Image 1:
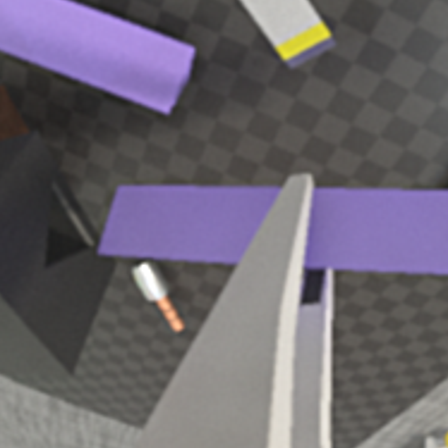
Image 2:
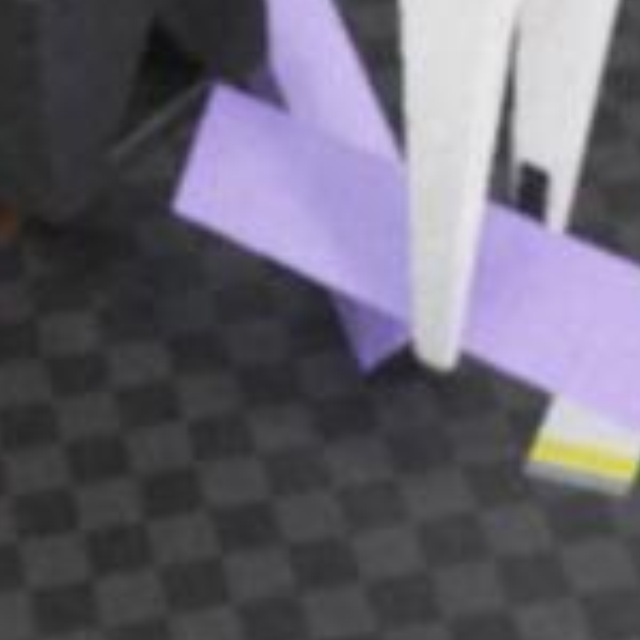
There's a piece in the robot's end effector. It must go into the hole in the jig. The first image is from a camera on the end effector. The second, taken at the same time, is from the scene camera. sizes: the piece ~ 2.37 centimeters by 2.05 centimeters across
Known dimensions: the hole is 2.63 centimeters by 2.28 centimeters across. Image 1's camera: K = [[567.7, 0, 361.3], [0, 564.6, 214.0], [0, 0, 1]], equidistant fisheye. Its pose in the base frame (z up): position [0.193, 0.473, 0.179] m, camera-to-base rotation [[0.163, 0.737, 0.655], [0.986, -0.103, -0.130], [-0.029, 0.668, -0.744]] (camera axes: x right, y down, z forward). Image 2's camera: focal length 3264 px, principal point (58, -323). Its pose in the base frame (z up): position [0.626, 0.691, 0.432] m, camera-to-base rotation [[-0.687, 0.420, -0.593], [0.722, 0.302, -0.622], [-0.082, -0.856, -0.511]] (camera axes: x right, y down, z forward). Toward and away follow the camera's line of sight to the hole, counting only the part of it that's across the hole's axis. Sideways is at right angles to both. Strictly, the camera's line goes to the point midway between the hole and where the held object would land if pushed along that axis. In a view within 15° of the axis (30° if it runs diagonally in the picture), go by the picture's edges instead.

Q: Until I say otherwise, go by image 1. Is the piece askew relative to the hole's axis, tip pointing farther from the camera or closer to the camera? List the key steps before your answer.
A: Tip at (118, 228)
50 mm back along its center line: (262, 234)
If it were straight, that would be at (263, 209)
The difference has a component of 2.5 px closer to the camera
At about 1.09 px/mm, that's 2.5 / 1.09 = 2.3 mm
Its rear end leans asin(2.3 / 50) = 3° that way, so its tip points farther from the camera
Answer: Farther
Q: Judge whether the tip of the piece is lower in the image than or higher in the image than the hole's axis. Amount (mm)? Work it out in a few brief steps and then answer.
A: Tip at (118, 228), hole at (64, 232)
Gap along the axis ≈ 17.8 mm
Pushed straight in, it lands at (76, 234)
Its miss has a component of 3.7 px down in the image
Scale that way ≈ 3.03 px/mm
Offset = 3.7 / 3.03 = 1.2 mm
Answer: 1.2 mm lower
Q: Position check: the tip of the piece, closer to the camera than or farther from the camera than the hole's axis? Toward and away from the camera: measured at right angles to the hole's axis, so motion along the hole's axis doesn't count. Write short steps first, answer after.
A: Image 1: tip at (118, 228), hole at (64, 232)
Image 2: tip at (219, 151), hole at (160, 83)
Let g be the gap along the axis, d the offset away from image 1's camera, and s the offset downward in image 1
s ≈ 1.2 mm
In image 1 it looks 17.8 mm out along the axis: 0.78 g + 0.62 d = 17.8
In image 2 it looks 6.3 mm across the axis (down is positive): 0.99 d + 0.14 s = 6.3
Solving: g = 17.9 mm, d = 6.2 mm
Answer: Farther
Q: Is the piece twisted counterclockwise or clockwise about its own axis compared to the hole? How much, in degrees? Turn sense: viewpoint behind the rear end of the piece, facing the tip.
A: 9 deg clockwise
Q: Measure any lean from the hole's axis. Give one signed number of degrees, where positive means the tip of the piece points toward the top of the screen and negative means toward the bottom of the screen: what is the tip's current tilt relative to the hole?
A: 8
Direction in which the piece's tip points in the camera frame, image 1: [-0.98, -0.03, 0.18]
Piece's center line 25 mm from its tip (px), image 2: (319, 197)
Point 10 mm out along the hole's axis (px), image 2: (202, 103)
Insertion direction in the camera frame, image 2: [-0.74, -0.29, 0.61]
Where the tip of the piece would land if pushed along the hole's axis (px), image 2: (144, 114)
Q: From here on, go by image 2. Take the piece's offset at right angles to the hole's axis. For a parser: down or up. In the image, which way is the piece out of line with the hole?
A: down
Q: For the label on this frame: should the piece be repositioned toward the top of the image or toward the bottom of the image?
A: Top
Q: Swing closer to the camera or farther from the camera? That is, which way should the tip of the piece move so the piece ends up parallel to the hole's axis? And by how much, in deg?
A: 9 deg closer
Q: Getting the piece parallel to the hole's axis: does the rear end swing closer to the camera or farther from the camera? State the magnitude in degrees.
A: 9 deg farther
